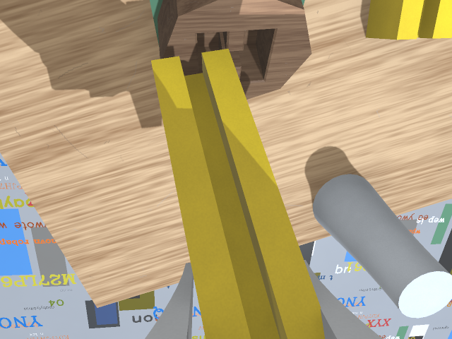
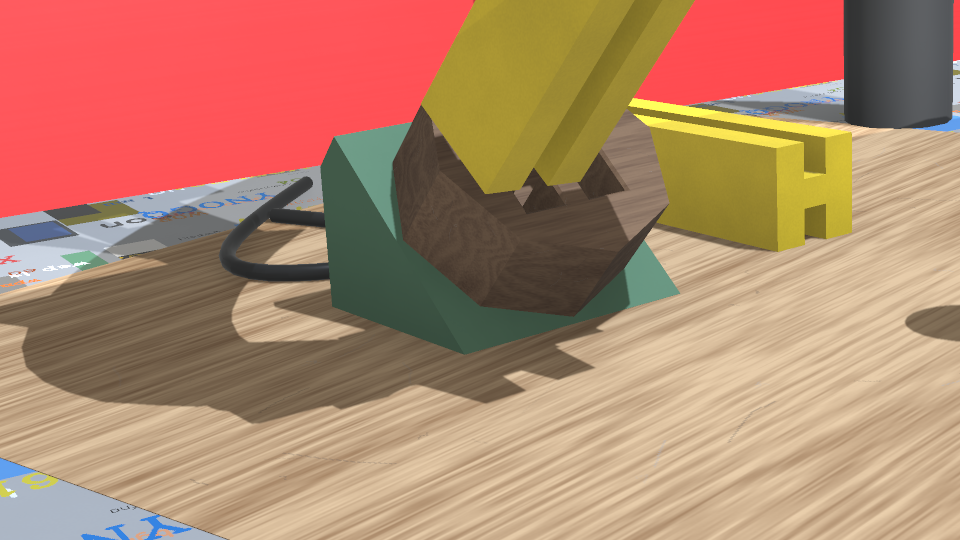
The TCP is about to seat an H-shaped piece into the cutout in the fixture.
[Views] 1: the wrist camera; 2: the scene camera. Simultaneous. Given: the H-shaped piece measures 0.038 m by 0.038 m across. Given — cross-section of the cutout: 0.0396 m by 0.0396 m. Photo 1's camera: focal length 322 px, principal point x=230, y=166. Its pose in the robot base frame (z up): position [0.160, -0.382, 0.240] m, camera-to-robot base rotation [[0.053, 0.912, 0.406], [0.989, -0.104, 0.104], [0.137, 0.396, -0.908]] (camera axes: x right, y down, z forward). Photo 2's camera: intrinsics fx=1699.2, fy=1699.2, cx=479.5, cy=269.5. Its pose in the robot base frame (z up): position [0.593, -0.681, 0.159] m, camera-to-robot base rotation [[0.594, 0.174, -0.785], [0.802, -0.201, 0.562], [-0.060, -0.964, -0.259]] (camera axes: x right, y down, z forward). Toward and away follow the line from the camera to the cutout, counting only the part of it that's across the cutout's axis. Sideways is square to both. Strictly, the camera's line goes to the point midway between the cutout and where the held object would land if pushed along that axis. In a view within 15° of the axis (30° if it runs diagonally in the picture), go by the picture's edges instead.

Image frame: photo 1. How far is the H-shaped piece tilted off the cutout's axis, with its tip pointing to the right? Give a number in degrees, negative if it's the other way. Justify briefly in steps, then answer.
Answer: Tip at x=192, y=82
50 mm back along its center line: x=214, y=161
If it were straight, that would be at x=202, y=166
The difference has a component of 12.7 px to the right
At about 2.13 px/mm, that's 12.7 / 2.13 = 6.0 mm
Its tail end leans asin(6.0 / 50) = 7° that way, so its tip points to the left
=> -7
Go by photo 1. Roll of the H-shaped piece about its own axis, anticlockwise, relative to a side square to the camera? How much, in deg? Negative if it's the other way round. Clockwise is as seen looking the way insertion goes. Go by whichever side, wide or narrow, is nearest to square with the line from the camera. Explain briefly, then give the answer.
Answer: Across its tip, its midline runs from x=157, y=87 to x=227, y=76
Square to the camera, that would run from x=158, y=90 to x=227, y=73
So it's rolled about 7° clockwise
=> -7
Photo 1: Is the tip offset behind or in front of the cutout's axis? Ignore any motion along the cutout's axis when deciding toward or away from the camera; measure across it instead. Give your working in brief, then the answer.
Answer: Photo 1: tip at x=192, y=82, cutout at x=234, y=60
Photo 2: tip at x=501, y=143, cutout at x=546, y=151
Let g be the gap along the axis, d the offset away from photo 1's camera, and s the offset to the right in photo 1
s ≈ -24.0 mm
In photo 1 it looks 6.5 mm out along the axis: 0.75 g + 0.66 d + 0.06 s = 6.5
In photo 2 it looks -4.7 mm out along the axis: 0.75 g - 0.33 d + 0.57 s = -4.7
Solving: g = 11.5 mm, d = -1.1 mm
=> in front
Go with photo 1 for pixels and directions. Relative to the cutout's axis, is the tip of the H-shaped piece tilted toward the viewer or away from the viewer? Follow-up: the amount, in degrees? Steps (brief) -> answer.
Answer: If it were straight, the H-shaped piece would be seen about 51° from end-on
It's seen about 47° from end-on
Its tail end leans 51 - 47 = 4° toward the viewer, so its tip points away from the viewer
=> away, 4°
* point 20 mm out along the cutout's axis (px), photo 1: x=239, y=89
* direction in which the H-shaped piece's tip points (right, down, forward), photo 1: [-0.25, -0.86, 0.45]
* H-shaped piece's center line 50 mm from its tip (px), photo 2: x=574, y=16
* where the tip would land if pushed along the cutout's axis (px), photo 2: x=487, y=167
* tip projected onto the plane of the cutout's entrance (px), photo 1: x=191, y=65
